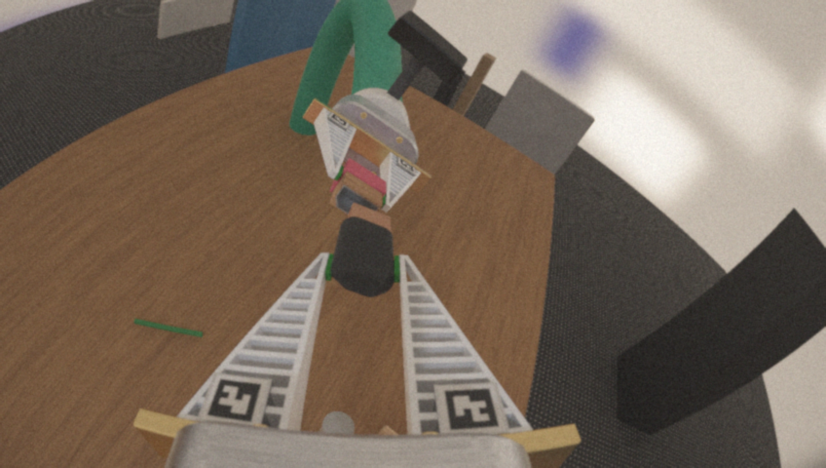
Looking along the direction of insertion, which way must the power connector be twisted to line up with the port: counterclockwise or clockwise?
clockwise

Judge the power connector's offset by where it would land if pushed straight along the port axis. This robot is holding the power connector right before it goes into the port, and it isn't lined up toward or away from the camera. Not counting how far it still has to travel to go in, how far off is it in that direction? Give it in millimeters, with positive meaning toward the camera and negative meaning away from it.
-3.0 mm

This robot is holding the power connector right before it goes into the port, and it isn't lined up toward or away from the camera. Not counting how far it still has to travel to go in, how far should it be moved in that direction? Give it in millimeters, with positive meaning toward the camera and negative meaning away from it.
+3.0 mm

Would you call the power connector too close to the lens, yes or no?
No

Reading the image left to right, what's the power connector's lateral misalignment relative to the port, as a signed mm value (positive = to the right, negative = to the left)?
+7.5 mm
